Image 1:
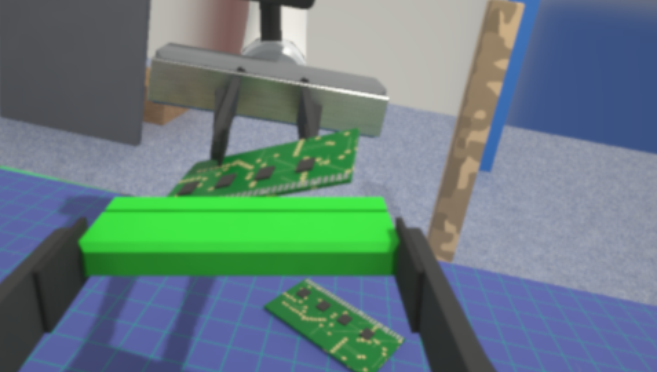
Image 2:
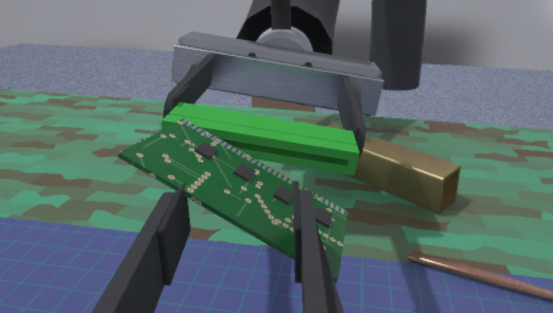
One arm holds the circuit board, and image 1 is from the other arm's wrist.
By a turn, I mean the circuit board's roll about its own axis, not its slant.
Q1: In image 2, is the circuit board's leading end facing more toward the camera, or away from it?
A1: Away
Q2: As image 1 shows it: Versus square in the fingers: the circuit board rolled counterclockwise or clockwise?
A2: Counterclockwise
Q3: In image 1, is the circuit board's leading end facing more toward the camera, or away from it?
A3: Toward
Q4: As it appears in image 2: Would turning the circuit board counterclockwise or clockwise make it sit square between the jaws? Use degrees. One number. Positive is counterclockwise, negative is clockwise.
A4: 28
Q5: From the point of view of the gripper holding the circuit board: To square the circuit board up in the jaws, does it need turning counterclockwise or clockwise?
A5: Counterclockwise
